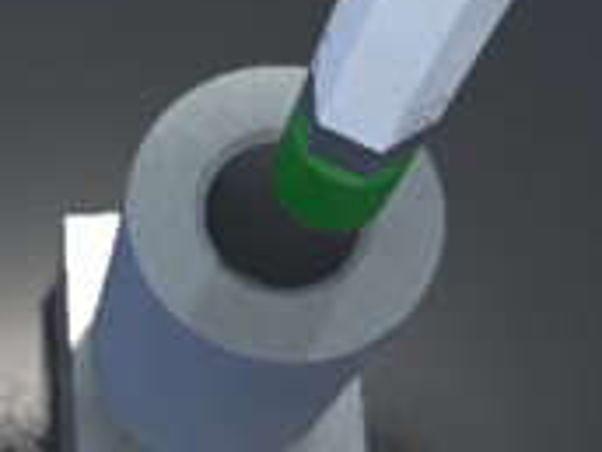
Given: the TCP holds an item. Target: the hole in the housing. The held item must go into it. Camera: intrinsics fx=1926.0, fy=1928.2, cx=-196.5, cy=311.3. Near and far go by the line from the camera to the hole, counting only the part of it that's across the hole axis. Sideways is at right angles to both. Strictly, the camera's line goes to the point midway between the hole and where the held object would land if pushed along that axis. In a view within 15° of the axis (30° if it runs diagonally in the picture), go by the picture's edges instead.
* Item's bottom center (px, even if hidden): [328, 179]
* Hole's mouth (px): [284, 210]
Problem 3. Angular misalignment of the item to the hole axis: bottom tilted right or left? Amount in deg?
Right, 1°
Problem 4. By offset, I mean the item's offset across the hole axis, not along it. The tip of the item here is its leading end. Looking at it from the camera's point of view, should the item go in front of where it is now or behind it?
front
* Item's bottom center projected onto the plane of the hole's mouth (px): [325, 184]
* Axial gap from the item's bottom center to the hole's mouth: 1 mm
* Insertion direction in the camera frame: [0.07, 0.28, 0.96]
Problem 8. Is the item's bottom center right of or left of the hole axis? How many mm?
Right, 2 mm
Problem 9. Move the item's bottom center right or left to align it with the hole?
Left
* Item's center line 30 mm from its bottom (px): [409, 23]
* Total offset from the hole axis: 4 mm
